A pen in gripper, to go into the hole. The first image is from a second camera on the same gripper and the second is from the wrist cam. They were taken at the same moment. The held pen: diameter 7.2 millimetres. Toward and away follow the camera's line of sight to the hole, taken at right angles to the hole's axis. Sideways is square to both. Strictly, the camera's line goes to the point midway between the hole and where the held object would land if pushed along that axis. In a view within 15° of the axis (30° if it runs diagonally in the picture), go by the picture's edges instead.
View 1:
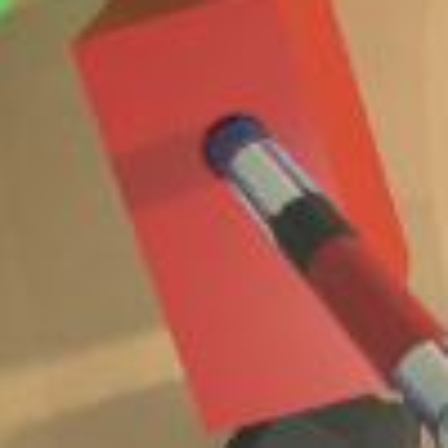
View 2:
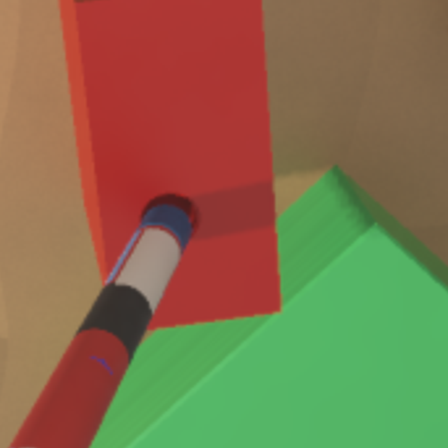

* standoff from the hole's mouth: 1 mm
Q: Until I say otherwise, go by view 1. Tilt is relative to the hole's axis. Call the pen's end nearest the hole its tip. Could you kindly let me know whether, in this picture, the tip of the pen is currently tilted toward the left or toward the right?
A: The tip is tilted toward the left.
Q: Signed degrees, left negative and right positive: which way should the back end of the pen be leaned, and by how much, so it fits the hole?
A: -18°
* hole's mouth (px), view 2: x=170, y=220
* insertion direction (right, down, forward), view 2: [0.00, -0.38, 0.92]
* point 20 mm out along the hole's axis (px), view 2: x=193, y=284
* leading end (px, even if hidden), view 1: x=238, y=146
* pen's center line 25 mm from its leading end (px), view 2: x=132, y=293
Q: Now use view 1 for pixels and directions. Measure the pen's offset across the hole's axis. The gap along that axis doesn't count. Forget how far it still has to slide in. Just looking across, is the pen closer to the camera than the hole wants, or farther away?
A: closer
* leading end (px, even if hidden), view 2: x=168, y=226
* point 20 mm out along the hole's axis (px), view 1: x=216, y=198
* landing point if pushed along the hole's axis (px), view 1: x=239, y=144
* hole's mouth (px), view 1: x=236, y=148
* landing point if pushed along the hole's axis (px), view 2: x=167, y=223
